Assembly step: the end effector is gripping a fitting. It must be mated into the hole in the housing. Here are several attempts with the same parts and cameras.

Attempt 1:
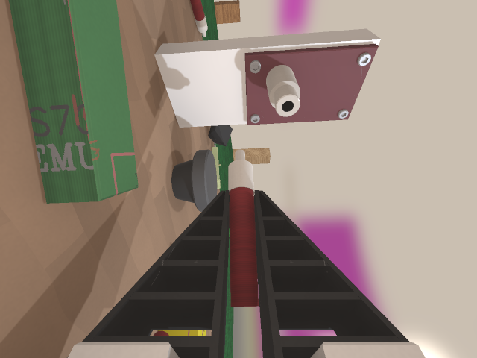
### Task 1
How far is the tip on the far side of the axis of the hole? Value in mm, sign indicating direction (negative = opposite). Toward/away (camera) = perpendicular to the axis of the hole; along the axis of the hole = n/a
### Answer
10.0
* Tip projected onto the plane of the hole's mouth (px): (239,132)
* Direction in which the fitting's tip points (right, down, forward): [-0.02, -0.84, 0.55]

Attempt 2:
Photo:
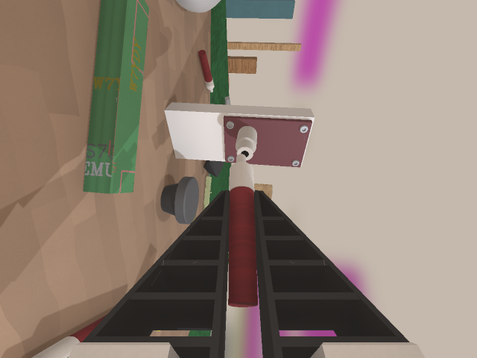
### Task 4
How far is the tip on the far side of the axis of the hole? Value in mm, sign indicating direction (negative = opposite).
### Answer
-22.3
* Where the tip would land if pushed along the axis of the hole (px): (246,125)
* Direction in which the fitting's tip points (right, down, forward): [0.00, -0.76, 0.65]

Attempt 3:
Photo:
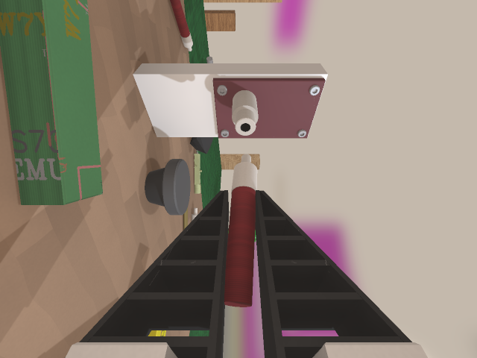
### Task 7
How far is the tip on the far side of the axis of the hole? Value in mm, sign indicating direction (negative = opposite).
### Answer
2.7
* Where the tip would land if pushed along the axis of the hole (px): (245,131)
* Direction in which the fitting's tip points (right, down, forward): [0.07, -0.76, 0.65]

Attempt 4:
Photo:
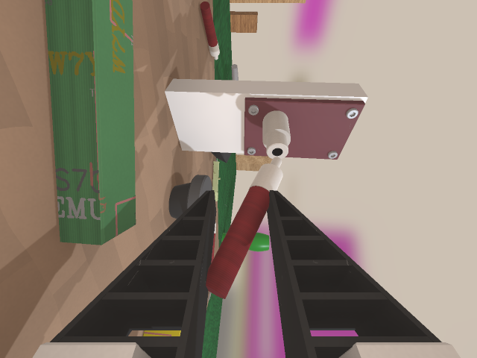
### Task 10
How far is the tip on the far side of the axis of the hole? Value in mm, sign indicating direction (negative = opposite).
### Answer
-3.5
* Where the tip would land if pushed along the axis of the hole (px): (276,147)
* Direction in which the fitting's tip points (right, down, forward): [0.43, -0.69, 0.58]

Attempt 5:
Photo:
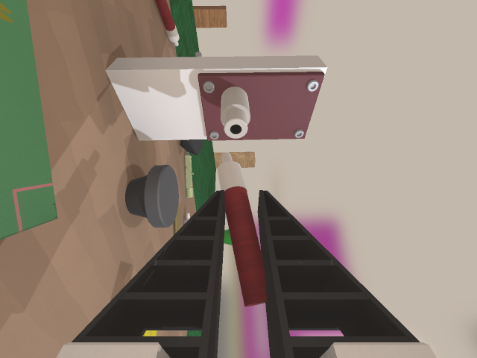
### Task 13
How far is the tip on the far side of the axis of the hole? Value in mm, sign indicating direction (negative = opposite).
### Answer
8.8
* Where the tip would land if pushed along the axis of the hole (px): (226,143)
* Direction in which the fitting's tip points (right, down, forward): [-0.19, -0.78, 0.59]
